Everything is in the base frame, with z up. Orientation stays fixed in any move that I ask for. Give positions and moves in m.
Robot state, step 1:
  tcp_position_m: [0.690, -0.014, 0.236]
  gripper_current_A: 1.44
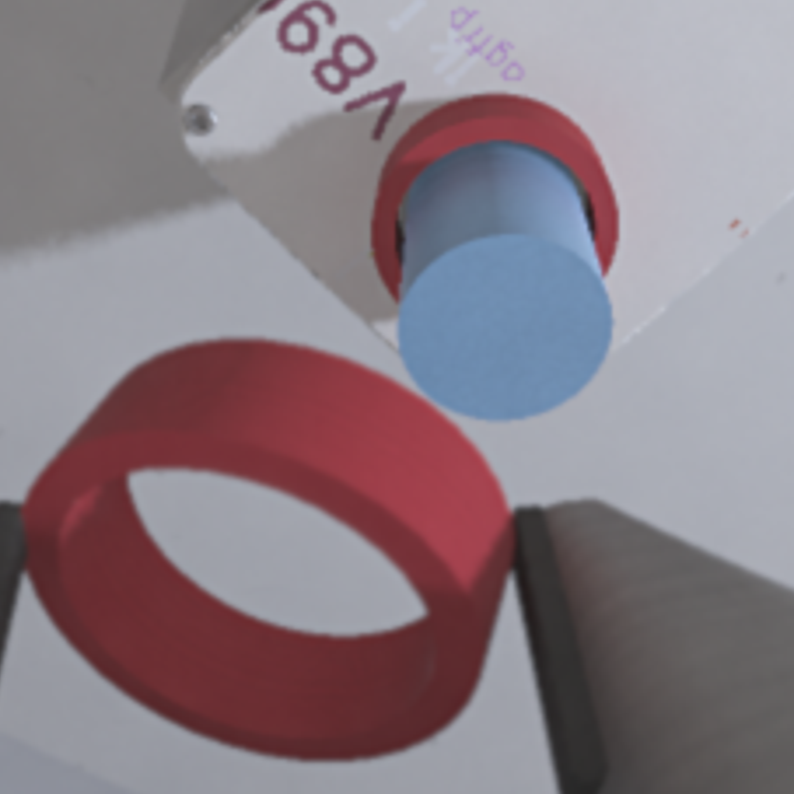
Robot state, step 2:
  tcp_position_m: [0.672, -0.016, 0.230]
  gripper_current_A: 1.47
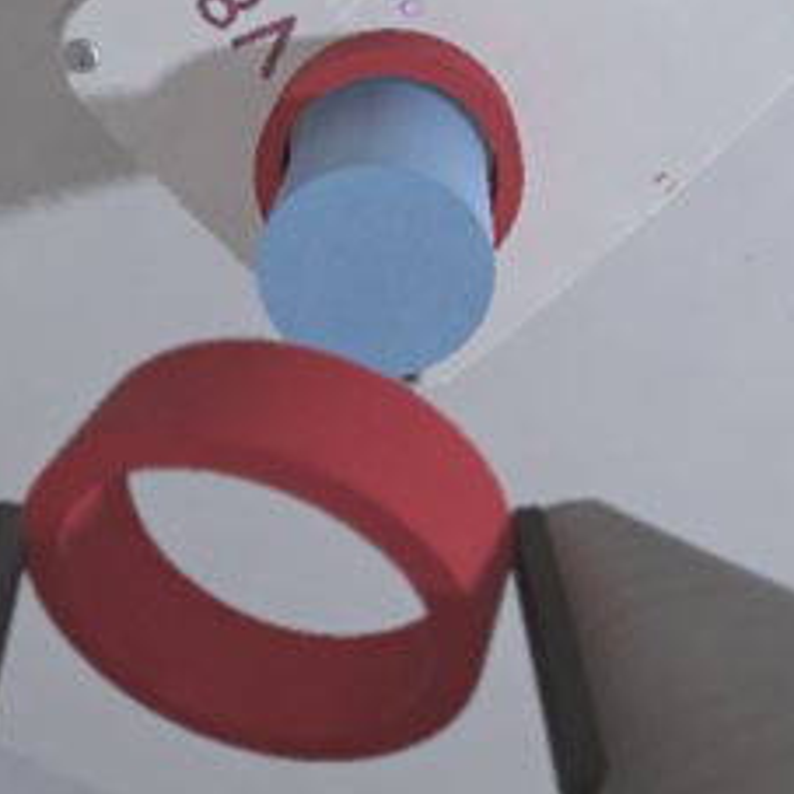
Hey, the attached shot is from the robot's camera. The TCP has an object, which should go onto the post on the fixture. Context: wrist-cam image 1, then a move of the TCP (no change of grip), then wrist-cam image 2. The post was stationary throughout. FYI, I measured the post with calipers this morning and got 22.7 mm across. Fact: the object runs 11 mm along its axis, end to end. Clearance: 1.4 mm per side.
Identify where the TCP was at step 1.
[0.690, -0.014, 0.236]
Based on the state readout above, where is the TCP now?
[0.672, -0.016, 0.230]
